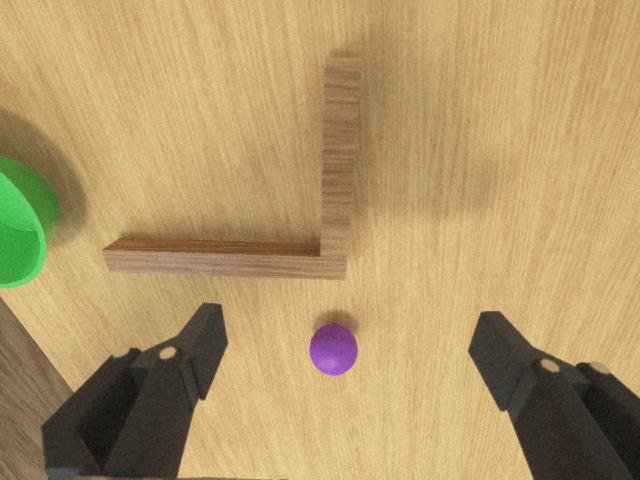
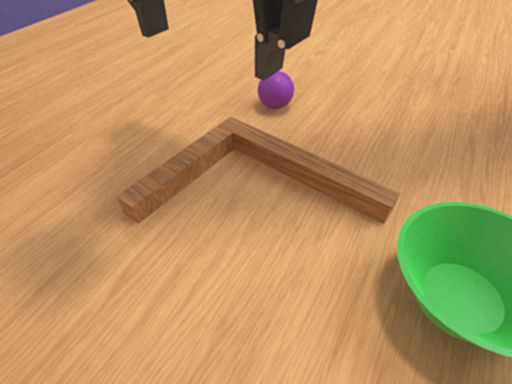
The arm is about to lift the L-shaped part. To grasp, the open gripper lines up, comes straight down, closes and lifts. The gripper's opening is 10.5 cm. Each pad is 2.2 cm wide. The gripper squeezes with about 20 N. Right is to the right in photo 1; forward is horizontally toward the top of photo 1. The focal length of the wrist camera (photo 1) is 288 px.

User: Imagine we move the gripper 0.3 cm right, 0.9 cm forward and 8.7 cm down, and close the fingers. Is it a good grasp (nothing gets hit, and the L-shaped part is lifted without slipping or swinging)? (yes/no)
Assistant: yes

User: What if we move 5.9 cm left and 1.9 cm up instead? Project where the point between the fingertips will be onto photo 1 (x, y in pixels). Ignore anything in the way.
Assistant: (190, 361)

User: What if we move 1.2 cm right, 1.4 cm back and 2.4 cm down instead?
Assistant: (367, 315)

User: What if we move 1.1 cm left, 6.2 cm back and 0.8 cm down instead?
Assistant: (322, 401)

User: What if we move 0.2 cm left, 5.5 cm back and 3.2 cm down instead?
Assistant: (337, 357)
